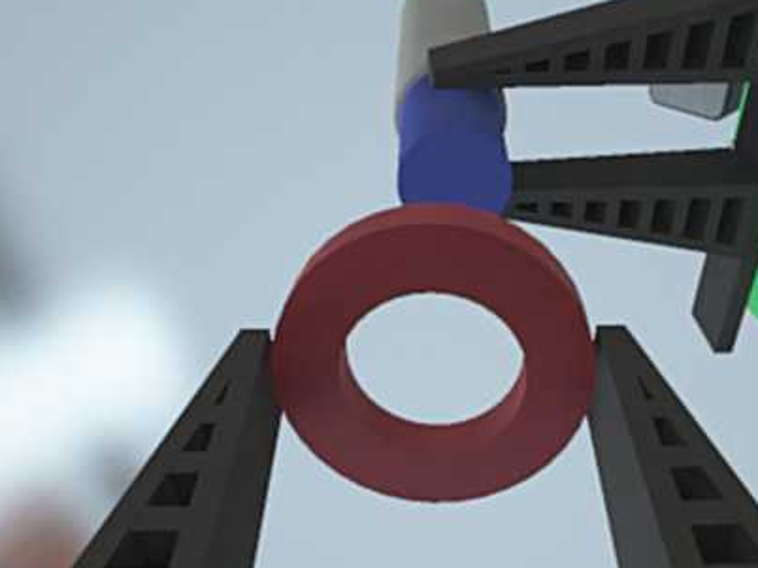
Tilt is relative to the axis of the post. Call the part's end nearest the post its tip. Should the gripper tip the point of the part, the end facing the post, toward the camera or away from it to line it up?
Toward the camera
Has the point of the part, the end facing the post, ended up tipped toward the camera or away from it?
Away from it
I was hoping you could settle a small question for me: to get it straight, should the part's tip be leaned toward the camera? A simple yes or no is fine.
Yes
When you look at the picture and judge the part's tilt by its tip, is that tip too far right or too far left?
The tip is too far right.
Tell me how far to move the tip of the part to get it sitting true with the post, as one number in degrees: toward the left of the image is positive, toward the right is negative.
2.8°
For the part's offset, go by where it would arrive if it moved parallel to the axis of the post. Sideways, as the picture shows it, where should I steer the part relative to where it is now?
Further right
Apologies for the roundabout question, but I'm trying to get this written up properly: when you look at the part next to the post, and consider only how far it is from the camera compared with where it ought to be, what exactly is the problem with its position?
It's too close to the camera
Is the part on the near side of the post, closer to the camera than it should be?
Yes
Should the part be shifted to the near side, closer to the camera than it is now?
No
